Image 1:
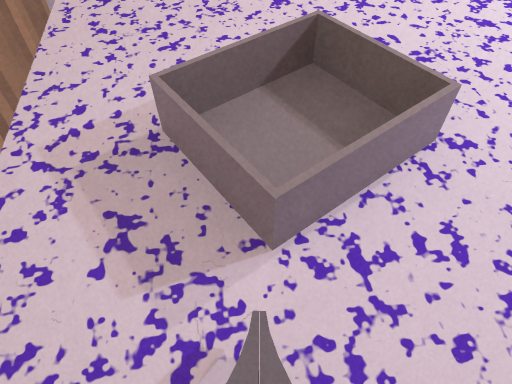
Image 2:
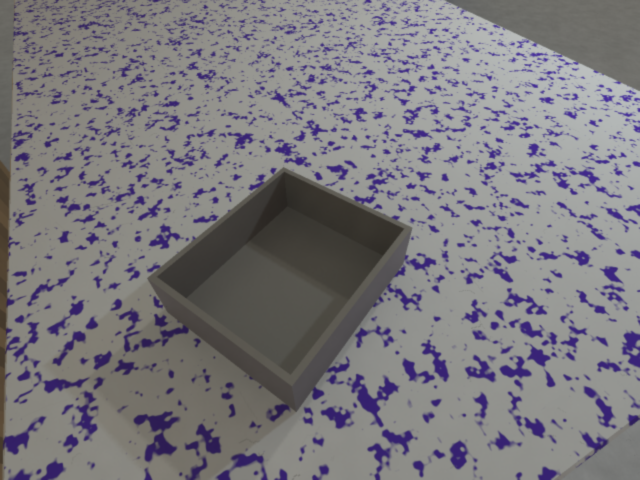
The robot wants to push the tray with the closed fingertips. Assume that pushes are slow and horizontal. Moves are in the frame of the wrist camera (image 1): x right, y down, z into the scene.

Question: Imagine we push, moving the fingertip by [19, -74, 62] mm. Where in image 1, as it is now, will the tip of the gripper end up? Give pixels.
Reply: [292, 147]

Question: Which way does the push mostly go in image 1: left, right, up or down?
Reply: up

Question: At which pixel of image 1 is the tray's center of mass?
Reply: [298, 118]

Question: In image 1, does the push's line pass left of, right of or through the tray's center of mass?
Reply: Through it

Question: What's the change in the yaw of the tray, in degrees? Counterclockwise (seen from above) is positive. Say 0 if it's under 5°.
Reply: 0
